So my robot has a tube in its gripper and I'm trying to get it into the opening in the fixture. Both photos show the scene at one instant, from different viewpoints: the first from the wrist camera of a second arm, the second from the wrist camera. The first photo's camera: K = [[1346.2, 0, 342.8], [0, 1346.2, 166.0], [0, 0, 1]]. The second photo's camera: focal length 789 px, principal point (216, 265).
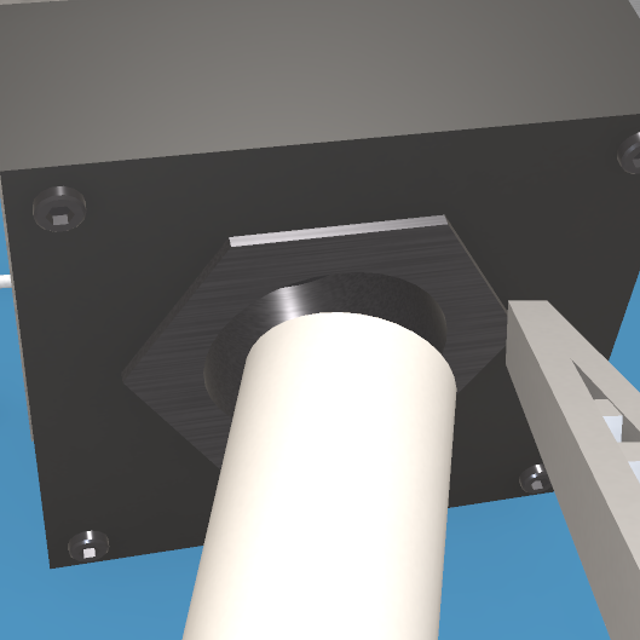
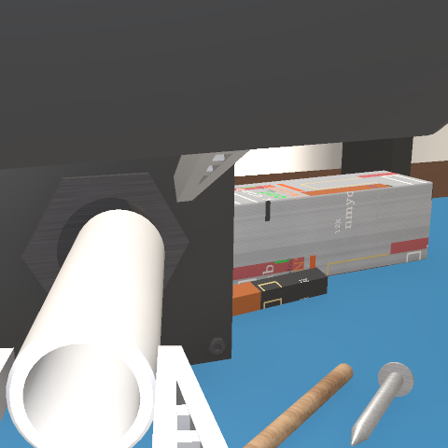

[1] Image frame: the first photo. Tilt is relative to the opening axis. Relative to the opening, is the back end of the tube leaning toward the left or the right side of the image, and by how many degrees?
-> Toward the left side, 19 degrees

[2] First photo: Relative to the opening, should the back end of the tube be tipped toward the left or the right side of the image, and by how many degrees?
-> Toward the right side, 19 degrees

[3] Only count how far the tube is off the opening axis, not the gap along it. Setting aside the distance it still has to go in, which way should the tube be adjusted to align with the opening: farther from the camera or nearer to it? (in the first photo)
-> Nearer

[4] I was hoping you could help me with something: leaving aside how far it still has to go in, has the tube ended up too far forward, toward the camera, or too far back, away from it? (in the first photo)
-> back

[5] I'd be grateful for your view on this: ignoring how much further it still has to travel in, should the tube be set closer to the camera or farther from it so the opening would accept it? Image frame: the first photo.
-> closer

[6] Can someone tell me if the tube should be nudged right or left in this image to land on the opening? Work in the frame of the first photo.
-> It should be nudged left.

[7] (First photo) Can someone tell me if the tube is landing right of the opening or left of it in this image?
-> It's landing right of it.

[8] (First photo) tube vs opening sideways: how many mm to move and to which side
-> 1.7 mm, left

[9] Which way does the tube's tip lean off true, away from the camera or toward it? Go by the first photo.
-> Away
